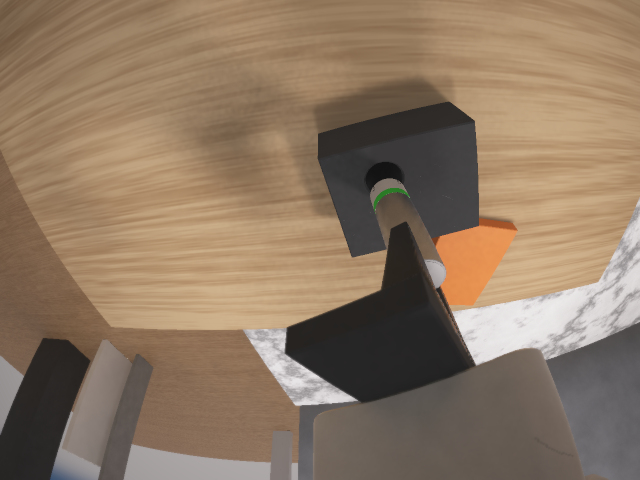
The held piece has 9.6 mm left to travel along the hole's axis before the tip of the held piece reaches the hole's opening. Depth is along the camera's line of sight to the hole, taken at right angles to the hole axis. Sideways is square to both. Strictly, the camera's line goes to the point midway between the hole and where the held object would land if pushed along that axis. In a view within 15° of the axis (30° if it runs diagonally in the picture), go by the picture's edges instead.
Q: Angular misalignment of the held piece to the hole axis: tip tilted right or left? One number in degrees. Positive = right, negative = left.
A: -3
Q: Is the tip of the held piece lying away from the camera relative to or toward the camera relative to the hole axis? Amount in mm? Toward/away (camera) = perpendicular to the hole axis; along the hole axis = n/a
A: 4.4 mm away
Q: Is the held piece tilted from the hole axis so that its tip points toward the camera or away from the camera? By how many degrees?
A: 1° away
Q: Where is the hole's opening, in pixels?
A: (384, 179)
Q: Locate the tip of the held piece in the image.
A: (387, 194)
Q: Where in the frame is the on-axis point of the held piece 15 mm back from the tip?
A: (393, 207)
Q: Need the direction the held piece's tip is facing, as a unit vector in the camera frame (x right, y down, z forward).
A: [-0.04, -0.59, 0.81]
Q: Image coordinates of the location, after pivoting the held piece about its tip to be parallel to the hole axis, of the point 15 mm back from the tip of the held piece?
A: (392, 208)
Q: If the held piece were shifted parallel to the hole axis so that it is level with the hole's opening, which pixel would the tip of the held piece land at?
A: (384, 186)
